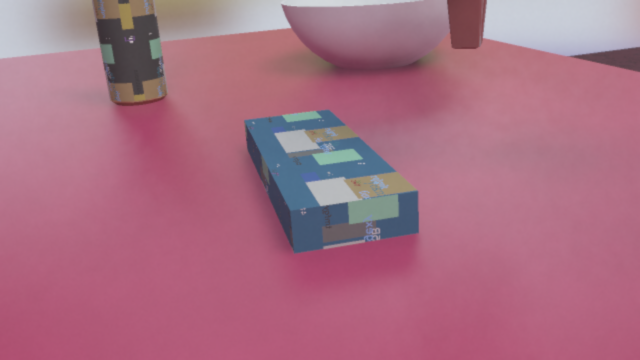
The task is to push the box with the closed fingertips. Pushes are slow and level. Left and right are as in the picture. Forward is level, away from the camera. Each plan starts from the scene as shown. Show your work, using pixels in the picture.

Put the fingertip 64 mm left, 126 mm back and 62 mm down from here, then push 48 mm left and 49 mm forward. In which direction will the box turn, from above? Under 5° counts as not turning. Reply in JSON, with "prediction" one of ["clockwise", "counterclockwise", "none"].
Center of mass: (315, 166)
Path: (374, 251) to (268, 213)
Looking along the push, its line passes 51 mm left of the center of mass.
Pushing on the left turns it clockwise.
Answer: {"prediction": "clockwise"}

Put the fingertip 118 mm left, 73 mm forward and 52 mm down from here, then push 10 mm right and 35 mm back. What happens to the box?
Center of mass: (315, 166)
Path: (275, 116) to (286, 129)
The line of the push goes through the center of mass.
That leaves almost no lever to turn it.
Answer: It slides along with almost no turn.

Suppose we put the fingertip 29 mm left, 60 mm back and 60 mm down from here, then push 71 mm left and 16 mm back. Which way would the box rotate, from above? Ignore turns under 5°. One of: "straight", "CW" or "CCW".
Center of mass: (315, 166)
Path: (433, 186) to (294, 208)
Looking along the push, its line passes 46 mm left of the center of mass.
Pushing on the left turns it clockwise.
Answer: CW

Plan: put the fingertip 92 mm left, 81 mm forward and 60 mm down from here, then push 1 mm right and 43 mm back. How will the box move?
Center of mass: (315, 166)
Path: (314, 122) to (315, 139)
Looking along the push, its line passes 1 mm left of the center of mass.
That leaves almost no lever to turn it.
Answer: It slides along with almost no turn.

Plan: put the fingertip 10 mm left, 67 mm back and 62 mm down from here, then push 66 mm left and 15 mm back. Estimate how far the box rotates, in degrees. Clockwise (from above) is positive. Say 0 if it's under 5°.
Center of mass: (315, 166)
Path: (474, 192) to (343, 212)
Looking along the push, its line passes 57 mm left of the center of mass.
Pushing on the left turns it clockwise.
Answer: 21

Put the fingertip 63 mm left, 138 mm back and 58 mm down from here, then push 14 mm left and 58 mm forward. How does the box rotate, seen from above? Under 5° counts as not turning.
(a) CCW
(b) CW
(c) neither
Center of mass: (315, 166)
Path: (379, 255) to (341, 203)
The line of the push goes through the center of mass.
That leaves almost no lever to turn it.
Answer: c

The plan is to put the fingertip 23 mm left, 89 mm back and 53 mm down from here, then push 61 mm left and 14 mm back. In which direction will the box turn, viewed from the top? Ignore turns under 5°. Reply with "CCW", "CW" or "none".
Center of mass: (315, 166)
Path: (457, 193) to (327, 213)
Looking along the push, its line passes 75 mm left of the center of mass.
Pushing on the left turns it clockwise.
Answer: CW

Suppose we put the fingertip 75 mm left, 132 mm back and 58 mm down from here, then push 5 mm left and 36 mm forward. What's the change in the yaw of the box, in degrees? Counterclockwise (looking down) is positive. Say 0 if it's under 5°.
Center of mass: (315, 166)
Path: (350, 251) to (335, 217)
The line of the push goes through the center of mass.
That leaves almost no lever to turn it.
Answer: 0
